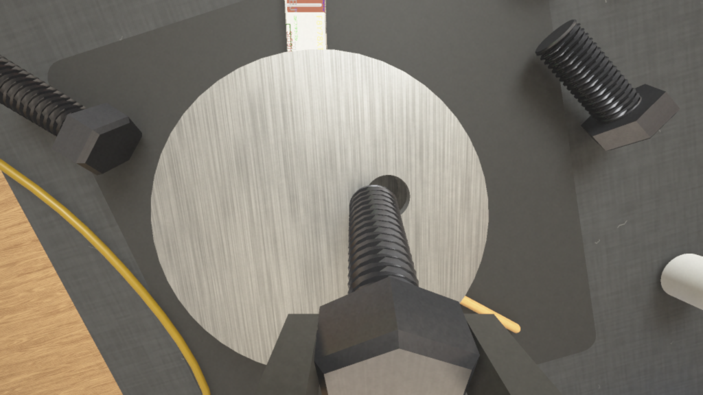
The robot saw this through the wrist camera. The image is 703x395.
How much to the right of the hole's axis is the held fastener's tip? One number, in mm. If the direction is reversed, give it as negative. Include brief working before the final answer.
Tip at (372, 204), hole at (387, 197)
Gap along the axis ≈ 9.8 mm
Pushed straight in, it lands at (370, 199)
Its miss has a component of 17.1 px to the left
Scale that way ≈ 2.24 px/mm
Offset = 17.1 / 2.24 = 7.6 mm
=> -7.6

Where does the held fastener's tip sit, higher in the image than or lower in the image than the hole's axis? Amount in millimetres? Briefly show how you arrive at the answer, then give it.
Tip at (372, 204), hole at (387, 197)
Gap along the axis ≈ 9.8 mm
Pushed straight in, it lands at (370, 199)
Its miss has a component of 2.1 px toward the bottom of the picture
Scale that way ≈ 2.2 px/mm
Offset = 2.1 / 2.2 = 1.0 mm
=> Lower, 1.0 mm

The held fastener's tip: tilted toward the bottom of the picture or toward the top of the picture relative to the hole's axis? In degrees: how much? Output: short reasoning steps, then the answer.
Tip at (372, 204)
50 mm back along its center line: (386, 313)
If it were straight, that would be at (397, 251)
The difference has a component of 68.9 px toward the bottom of the picture
At about 3.81 px/mm, that's 68.9 / 3.81 = 18.1 mm
Its tail end leans asin(18.1 / 50) = 21° that way, so its tip points toward the top of the picture
=> Up, 21 deg

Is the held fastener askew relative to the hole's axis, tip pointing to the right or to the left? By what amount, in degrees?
Right, 2 deg

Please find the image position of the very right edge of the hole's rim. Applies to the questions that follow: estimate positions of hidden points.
(410, 197)

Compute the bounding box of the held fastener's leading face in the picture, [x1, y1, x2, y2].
[350, 185, 394, 222]

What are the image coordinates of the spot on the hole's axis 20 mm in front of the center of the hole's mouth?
(396, 207)

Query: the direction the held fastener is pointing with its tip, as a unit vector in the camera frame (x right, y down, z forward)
[0.00, -0.53, 0.85]

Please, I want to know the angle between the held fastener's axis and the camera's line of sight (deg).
34 deg

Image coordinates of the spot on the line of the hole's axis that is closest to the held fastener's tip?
(391, 202)
